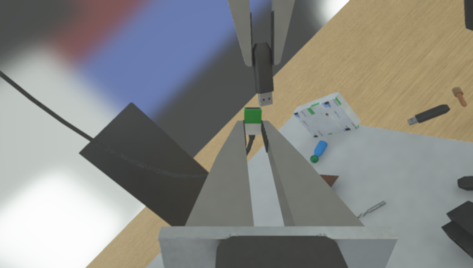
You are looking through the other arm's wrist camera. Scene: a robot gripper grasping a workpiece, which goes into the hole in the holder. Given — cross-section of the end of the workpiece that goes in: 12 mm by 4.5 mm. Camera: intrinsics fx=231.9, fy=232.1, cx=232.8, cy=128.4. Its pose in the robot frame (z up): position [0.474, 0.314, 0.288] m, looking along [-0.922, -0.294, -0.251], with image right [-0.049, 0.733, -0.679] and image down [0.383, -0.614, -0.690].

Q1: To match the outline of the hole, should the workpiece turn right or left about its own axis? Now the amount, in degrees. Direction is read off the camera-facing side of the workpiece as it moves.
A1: Unclear from this view: probably between 36° left and 1° left. A closer look or another angle would help.

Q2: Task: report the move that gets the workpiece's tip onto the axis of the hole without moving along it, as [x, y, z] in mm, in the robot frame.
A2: [7.8, -8.9, 8.2]

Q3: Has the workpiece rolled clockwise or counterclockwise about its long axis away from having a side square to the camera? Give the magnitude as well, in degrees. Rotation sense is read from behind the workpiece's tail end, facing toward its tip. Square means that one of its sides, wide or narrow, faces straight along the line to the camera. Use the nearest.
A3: Unclear from this view: probably between 1° clockwise and 34° counterclockwise. A closer look or another angle would help.

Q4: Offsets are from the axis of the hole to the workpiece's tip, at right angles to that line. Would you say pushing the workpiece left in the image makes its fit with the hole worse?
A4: No

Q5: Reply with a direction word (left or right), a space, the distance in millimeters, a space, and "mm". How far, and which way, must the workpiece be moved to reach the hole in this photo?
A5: left 11.5 mm

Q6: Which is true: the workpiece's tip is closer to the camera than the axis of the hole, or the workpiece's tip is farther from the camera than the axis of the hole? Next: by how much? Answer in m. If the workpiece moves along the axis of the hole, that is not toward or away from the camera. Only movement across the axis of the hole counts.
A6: Hard to tell from this view: probably between 0.0010 m closer and 0.0120 m farther. I'd look again from closer, or from another side.

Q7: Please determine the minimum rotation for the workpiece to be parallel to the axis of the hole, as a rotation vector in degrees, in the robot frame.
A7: [-8, 2, -2]

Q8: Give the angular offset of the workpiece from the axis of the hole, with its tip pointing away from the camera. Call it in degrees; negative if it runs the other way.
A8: -2

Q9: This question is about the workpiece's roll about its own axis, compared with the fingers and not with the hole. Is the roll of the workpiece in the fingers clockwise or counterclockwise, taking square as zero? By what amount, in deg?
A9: Unclear from this view: somewhere between 2° clockwise and 34° counterclockwise. I'd look again from closer, or from another side.

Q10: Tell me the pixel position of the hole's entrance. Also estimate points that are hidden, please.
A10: (252, 108)

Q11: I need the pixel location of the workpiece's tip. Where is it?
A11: (265, 105)

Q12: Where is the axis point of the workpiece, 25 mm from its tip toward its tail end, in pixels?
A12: (263, 77)

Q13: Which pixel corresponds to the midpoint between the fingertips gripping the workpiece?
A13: (262, 65)

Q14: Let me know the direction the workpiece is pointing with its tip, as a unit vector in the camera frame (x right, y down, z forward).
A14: [0.13, 0.93, 0.33]

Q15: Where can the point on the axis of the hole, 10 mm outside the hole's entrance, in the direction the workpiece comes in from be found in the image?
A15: (253, 97)

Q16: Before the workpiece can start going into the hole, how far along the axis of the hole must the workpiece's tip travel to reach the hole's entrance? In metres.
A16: 0.0009 m

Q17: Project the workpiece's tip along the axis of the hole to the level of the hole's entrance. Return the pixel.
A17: (265, 105)

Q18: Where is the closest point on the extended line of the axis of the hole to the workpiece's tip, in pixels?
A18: (252, 107)
